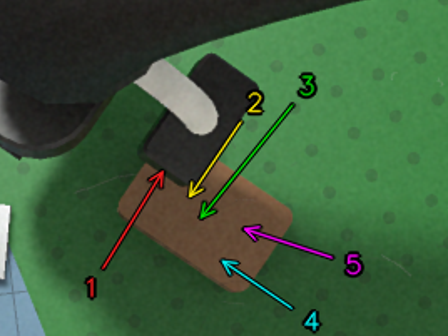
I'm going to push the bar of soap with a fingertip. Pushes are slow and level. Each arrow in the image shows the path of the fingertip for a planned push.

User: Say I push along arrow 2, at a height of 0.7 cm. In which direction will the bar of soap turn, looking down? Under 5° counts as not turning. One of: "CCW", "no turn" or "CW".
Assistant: CCW
